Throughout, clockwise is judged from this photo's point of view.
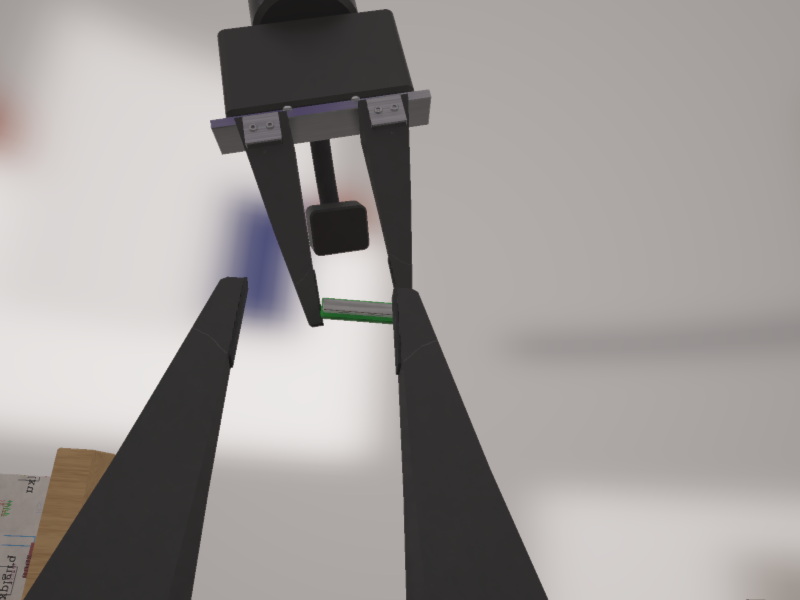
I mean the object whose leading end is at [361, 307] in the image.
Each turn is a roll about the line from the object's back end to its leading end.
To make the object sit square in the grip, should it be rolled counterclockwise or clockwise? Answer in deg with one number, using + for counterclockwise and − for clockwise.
15

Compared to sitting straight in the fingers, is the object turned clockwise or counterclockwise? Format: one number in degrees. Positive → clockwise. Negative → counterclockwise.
15
